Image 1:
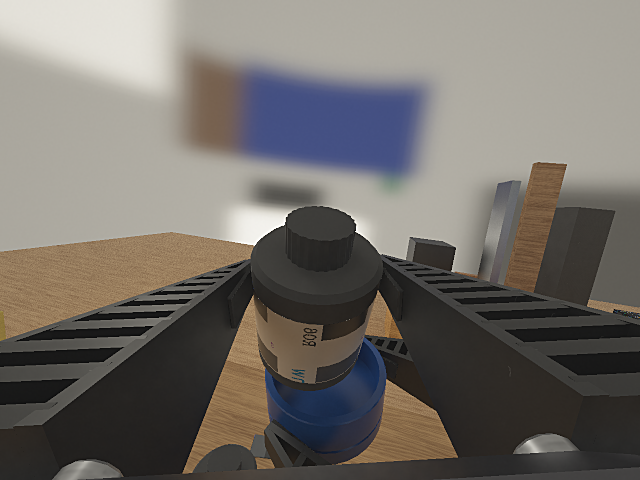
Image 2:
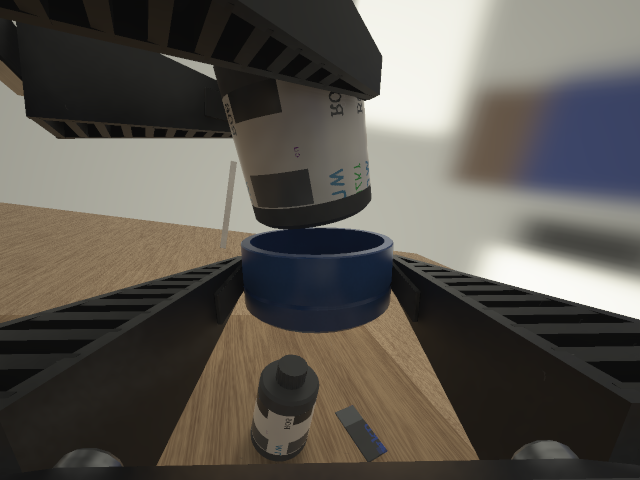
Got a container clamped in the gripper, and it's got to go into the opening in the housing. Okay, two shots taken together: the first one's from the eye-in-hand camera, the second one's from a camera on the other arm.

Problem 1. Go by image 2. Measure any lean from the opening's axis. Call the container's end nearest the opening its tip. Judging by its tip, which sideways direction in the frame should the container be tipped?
Left

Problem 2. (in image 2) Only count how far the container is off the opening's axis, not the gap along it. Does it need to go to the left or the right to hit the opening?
right

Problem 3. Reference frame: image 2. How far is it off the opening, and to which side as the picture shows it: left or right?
1 mm to the left

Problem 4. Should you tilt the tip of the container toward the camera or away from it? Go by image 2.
toward

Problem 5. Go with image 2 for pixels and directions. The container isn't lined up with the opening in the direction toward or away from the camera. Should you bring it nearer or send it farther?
Nearer
